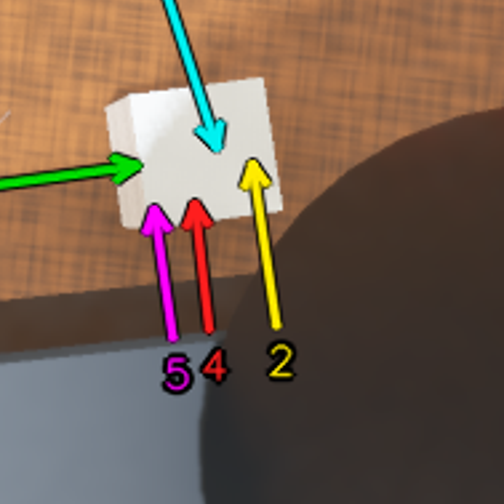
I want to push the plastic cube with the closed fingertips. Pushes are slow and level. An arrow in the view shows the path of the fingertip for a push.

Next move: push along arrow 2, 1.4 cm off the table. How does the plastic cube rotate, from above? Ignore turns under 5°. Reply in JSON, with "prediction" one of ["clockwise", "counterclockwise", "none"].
{"prediction": "counterclockwise"}

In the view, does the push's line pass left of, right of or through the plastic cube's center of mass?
Right of it

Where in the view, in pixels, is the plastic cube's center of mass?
(189, 155)

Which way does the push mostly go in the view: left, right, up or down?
up

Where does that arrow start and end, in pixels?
From (276, 325) to (252, 163)
